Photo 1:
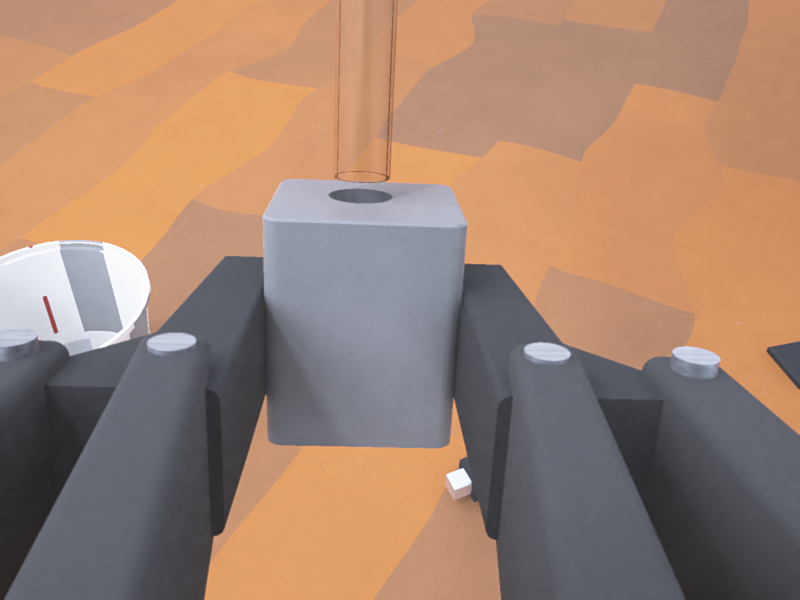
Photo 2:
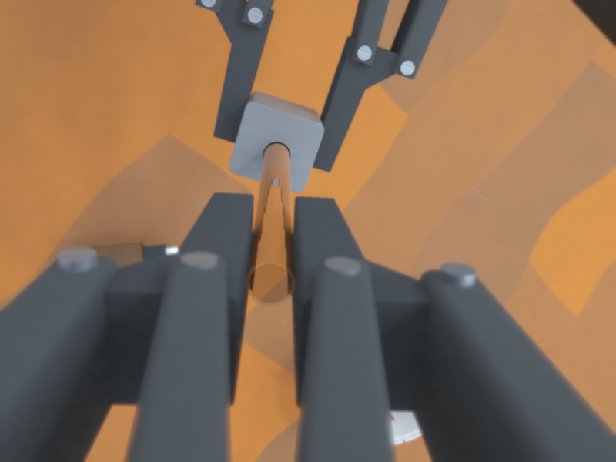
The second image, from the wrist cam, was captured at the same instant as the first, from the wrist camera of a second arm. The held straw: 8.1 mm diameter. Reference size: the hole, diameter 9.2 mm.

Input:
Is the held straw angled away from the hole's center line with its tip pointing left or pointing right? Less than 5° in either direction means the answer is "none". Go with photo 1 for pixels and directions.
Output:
none
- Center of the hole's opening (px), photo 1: [360, 195]
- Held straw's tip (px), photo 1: [361, 176]
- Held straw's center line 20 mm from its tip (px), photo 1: [366, 27]
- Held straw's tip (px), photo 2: [276, 156]
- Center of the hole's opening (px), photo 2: [276, 155]
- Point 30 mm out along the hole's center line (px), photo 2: [275, 178]
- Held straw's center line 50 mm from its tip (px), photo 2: [274, 201]
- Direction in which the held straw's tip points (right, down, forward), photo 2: [-0.04, -0.33, 0.94]
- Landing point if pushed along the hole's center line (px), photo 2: [276, 154]
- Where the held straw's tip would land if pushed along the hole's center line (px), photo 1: [361, 196]
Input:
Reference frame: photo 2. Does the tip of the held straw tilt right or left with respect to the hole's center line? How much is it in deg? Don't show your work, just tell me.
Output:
0°
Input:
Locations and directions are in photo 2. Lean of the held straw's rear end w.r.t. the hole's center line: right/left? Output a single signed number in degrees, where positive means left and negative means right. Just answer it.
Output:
0
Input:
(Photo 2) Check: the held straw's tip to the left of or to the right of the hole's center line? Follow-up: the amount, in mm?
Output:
0.0 mm
